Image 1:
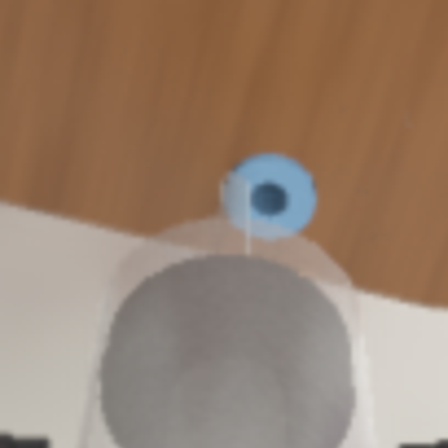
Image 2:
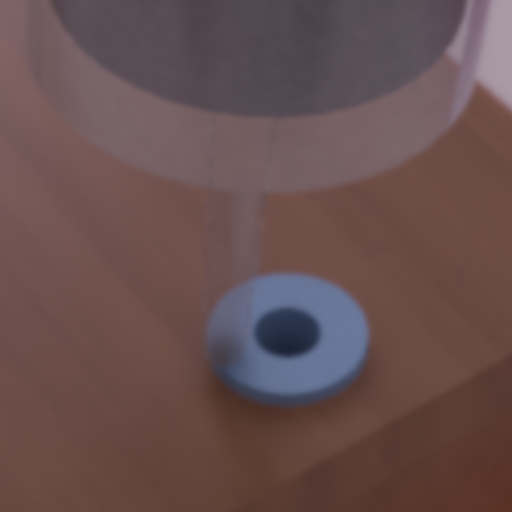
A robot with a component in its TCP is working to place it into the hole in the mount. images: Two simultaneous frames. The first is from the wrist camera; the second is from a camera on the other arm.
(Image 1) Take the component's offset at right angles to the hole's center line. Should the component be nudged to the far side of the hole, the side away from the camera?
Yes

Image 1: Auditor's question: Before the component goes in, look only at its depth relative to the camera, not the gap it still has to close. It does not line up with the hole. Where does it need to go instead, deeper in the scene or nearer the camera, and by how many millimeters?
Deeper in the scene, 1.5 mm

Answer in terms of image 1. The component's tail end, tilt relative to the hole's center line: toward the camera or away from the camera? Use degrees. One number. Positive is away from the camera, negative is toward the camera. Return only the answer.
2

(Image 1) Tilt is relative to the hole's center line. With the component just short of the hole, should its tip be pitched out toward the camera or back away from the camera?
Back away from the camera

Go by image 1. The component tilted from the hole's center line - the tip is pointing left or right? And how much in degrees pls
4° left

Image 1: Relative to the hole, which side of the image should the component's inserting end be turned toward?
Right

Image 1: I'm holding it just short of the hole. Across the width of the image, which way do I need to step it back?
To the right.

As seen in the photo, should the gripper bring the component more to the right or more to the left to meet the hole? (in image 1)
It should bring it more to the right.
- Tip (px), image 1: (233, 184)
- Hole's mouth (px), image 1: (269, 199)
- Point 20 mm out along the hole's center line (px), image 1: (257, 312)
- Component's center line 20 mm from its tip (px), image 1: (230, 301)
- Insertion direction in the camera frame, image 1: [0.07, -0.40, 0.91]
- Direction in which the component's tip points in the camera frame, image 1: [0.01, -0.44, 0.90]
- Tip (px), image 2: (223, 349)
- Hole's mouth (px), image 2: (287, 332)
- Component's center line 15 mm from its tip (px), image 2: (239, 163)
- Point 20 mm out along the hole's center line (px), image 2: (293, 81)
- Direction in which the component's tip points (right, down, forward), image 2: [-0.04, 0.62, 0.78]
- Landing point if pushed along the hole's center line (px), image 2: (223, 351)
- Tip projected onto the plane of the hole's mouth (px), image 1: (233, 182)
